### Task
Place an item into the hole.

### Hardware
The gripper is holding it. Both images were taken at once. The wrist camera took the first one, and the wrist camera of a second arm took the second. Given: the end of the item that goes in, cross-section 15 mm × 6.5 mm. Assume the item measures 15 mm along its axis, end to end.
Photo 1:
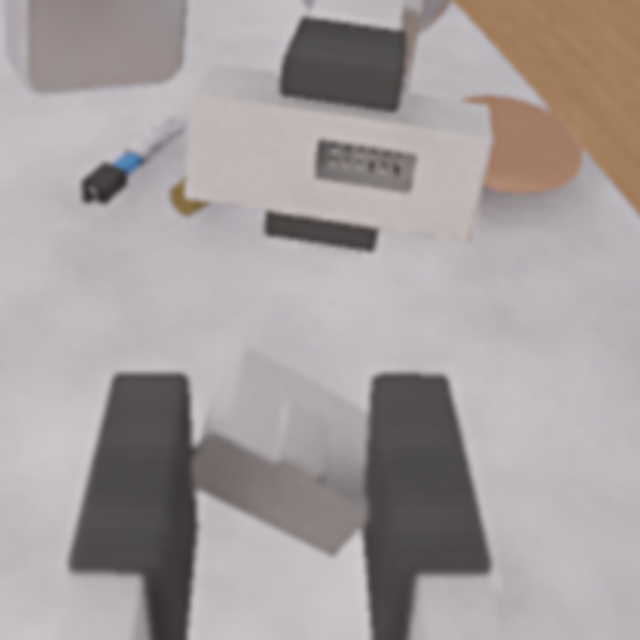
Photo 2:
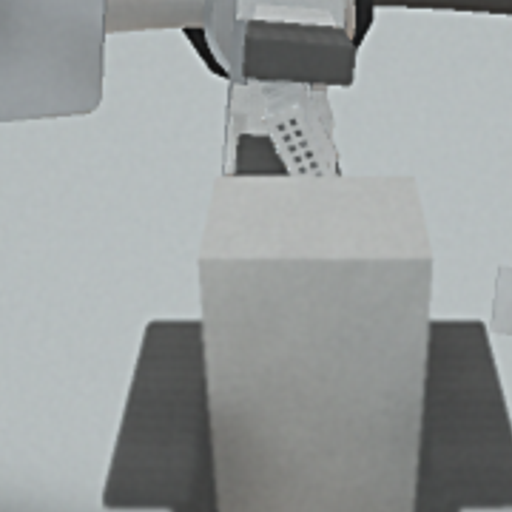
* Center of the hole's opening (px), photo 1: (364, 166)
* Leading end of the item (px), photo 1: (293, 399)
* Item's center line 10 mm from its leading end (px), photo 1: (282, 462)
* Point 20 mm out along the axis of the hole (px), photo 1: (355, 224)
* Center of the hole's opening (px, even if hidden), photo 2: (302, 414)
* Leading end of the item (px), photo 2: (300, 151)
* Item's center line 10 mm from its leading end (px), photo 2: (301, 130)
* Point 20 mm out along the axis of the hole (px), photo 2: (304, 312)
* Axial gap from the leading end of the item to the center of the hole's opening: 63 mm
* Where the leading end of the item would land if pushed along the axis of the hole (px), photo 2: (292, 388)
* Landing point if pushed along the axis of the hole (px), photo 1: (343, 157)
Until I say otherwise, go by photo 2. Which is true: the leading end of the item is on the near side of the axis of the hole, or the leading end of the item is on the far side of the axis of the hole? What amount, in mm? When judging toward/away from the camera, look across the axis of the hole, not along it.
Near side, 3 mm
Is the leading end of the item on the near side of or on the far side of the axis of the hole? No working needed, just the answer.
Near side
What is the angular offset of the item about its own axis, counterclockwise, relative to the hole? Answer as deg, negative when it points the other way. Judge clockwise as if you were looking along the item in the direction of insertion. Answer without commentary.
-24
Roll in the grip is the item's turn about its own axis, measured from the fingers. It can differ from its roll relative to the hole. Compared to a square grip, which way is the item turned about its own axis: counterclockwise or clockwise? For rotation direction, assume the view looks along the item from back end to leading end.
Clockwise
